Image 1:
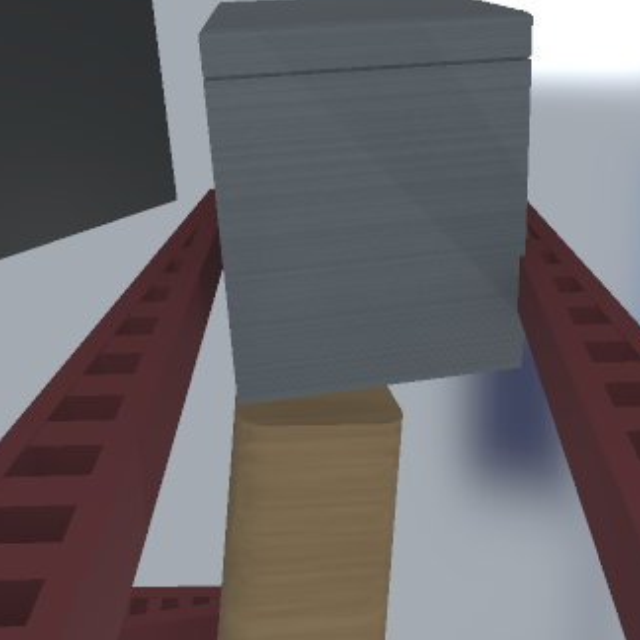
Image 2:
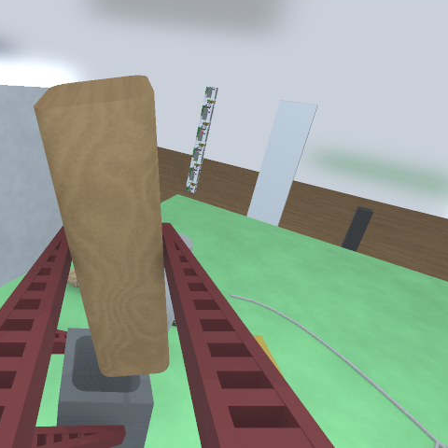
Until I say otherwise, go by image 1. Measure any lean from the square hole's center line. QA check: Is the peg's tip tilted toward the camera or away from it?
The tip is tilted 15° away from the camera.
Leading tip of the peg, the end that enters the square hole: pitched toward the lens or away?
Away
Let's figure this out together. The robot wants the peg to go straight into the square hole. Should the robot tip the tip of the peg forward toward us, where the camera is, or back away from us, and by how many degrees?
Forward toward us, 15 degrees.
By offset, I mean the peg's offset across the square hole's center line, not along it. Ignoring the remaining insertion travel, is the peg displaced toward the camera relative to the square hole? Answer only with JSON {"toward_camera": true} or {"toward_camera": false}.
{"toward_camera": false}
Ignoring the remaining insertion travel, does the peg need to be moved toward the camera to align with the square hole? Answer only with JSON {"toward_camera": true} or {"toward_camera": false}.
{"toward_camera": true}
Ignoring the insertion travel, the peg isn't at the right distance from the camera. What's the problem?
It's too far from the camera.
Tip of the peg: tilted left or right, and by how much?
Right by 8°
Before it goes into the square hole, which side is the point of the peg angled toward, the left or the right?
It's angled toward the right.
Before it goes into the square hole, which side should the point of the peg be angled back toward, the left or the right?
It should be angled back toward the left.
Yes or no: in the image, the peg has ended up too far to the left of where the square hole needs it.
Yes
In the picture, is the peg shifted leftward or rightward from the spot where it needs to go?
It's shifted leftward.
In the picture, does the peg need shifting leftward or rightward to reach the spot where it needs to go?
It needs shifting rightward.
